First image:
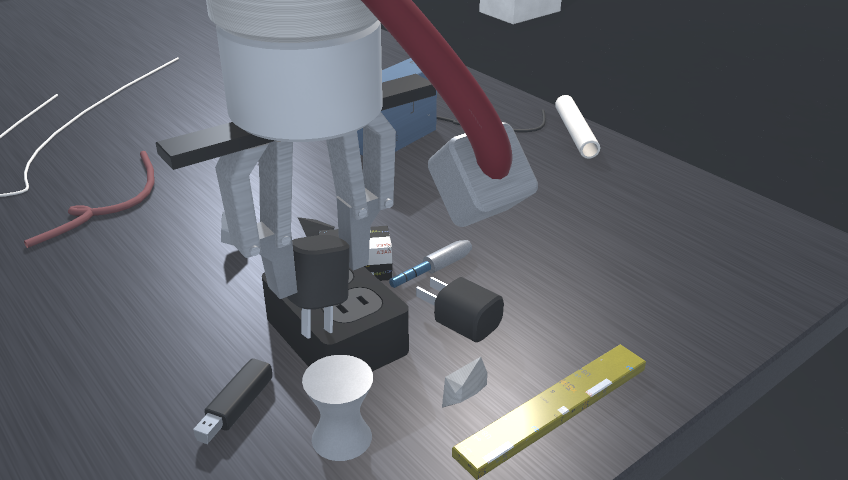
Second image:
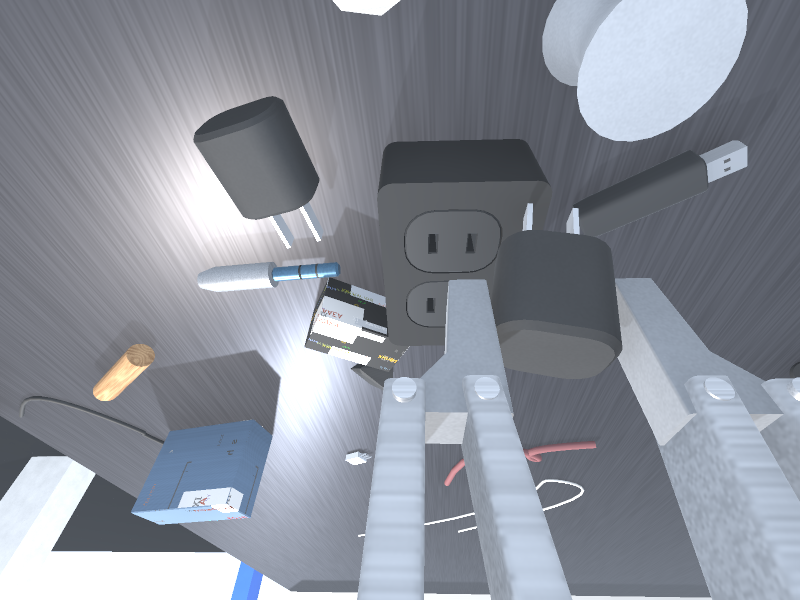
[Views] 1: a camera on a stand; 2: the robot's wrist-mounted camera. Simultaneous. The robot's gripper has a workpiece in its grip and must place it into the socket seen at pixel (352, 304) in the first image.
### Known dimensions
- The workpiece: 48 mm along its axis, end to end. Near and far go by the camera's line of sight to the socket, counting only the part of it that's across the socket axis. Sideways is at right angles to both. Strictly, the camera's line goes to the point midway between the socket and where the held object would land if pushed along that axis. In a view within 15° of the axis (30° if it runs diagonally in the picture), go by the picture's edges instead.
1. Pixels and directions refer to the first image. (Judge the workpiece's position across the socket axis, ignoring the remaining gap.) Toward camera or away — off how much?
24.3 mm toward the camera.
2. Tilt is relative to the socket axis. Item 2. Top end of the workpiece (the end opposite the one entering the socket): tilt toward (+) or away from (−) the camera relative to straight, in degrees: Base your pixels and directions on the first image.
-16°
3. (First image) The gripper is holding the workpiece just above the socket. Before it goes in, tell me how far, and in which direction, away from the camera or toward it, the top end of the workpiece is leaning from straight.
16 degrees, away from the camera
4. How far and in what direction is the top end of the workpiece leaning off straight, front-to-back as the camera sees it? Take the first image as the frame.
16° away from the camera
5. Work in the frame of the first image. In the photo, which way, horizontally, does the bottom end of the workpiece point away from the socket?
Left
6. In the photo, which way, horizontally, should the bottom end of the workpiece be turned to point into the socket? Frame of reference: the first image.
Right
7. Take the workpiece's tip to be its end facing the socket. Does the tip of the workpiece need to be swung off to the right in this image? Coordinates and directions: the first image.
Yes.
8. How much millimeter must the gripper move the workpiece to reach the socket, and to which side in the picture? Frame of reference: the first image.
19.0 mm to the right
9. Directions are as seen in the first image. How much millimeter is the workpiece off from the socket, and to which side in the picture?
19.0 mm to the left
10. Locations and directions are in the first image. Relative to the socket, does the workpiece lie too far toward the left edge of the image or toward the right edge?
It lies too far toward the left edge.
